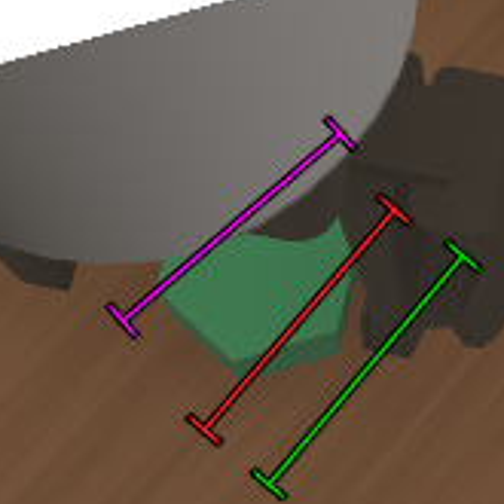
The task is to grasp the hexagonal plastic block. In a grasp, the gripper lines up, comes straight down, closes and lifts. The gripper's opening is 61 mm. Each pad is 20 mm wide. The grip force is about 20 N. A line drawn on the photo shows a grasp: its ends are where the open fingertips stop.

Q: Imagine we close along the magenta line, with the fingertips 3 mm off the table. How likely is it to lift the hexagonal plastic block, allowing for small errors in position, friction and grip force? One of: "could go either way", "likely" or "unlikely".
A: likely
